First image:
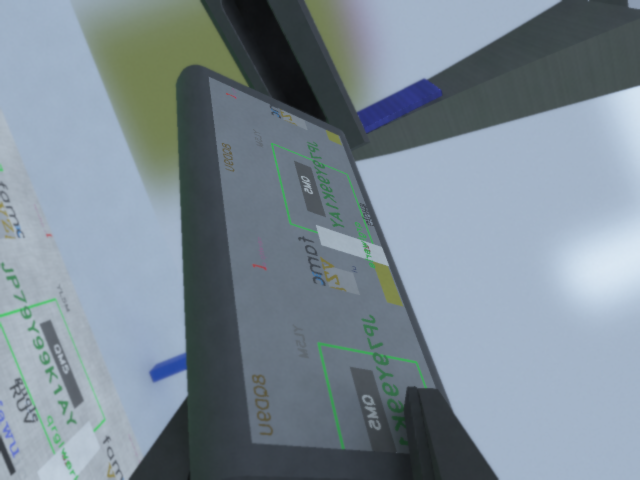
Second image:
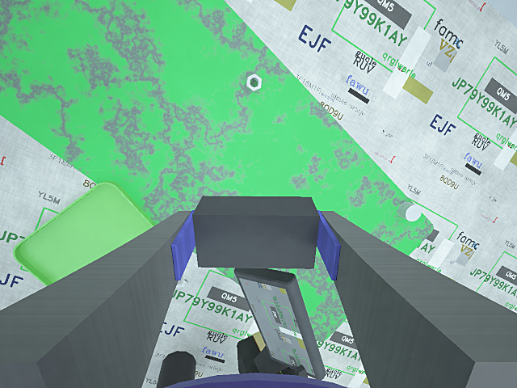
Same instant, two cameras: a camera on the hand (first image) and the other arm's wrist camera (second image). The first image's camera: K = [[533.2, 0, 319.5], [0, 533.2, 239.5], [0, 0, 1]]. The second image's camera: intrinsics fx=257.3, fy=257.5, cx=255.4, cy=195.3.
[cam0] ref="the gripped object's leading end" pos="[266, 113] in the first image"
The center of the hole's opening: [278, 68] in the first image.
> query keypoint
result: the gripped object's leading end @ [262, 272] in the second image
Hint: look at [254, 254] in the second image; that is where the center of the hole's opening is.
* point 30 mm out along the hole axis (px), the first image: [280, 97]
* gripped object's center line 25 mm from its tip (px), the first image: [280, 172]
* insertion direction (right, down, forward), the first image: [-0.08, -0.52, 0.85]
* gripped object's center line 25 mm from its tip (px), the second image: [272, 298]
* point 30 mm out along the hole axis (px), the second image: [255, 291]
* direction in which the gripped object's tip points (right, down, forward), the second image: [-0.30, -0.88, -0.38]
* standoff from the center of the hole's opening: 19 mm
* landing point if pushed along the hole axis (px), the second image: [262, 248]
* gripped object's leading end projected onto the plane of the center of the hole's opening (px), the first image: [266, 93]

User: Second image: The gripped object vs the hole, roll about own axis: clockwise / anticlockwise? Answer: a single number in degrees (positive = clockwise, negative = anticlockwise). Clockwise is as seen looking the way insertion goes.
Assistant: -32

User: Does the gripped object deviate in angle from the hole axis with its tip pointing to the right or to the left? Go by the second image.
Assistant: left

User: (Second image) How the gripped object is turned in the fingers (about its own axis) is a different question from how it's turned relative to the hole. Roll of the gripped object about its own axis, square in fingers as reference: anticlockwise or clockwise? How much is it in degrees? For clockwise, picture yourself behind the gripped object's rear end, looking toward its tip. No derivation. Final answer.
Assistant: 33° clockwise

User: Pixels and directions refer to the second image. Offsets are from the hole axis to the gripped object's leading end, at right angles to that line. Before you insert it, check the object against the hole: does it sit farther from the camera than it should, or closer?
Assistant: Farther

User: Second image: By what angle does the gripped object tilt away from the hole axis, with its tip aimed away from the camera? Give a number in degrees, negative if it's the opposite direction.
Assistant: 0

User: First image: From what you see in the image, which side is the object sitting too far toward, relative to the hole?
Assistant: The left

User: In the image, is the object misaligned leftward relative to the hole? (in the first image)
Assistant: Yes
